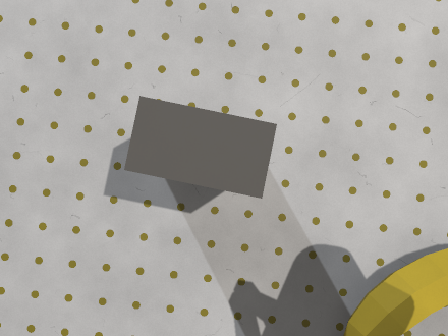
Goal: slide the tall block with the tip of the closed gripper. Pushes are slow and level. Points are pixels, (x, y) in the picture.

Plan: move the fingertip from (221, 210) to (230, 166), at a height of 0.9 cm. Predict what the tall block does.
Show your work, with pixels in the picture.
In the picture, it goes mostly up.
The center of mass is at (202, 148).
The push's line passes right of the center of mass.
Pushing up, right of the center of mass, turns it counterclockwise.
Answer: It slides, and turns counterclockwise by about 25° (seen from above).
